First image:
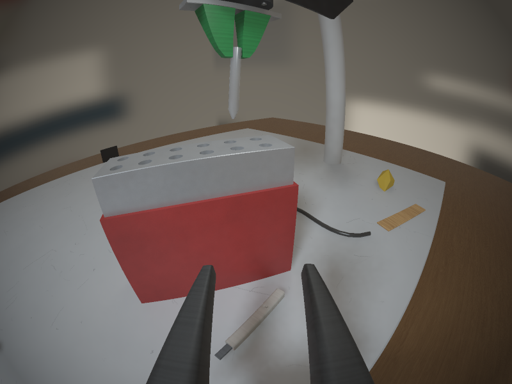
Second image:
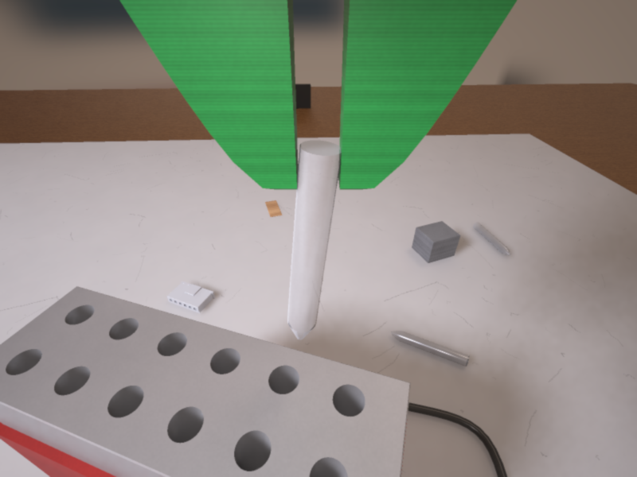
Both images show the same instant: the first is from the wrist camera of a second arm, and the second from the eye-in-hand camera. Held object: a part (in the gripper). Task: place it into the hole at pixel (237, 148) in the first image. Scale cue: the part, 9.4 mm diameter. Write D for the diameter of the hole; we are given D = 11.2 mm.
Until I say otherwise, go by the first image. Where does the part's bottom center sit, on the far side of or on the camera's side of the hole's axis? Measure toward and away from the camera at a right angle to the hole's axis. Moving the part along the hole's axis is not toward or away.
Far side
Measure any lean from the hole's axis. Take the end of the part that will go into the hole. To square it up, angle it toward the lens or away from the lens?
Away from the lens
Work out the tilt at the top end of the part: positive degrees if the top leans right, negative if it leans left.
+5°
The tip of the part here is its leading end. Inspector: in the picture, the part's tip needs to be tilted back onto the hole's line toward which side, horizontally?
Right
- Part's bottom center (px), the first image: (233, 118)
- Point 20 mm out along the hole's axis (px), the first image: (235, 123)
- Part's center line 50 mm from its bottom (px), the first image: (235, 64)
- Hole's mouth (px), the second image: (252, 450)
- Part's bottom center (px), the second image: (300, 336)
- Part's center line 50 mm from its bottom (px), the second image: (314, 207)
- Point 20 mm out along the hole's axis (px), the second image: (243, 418)
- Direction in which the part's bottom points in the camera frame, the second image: [-0.10, 0.81, 0.58]
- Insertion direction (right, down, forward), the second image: [0.00, 0.81, 0.59]
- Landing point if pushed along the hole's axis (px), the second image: (301, 370)
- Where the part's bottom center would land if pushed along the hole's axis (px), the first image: (234, 140)
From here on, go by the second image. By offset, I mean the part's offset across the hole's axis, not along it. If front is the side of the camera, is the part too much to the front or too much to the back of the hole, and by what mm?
Too much to the back, 22 mm.
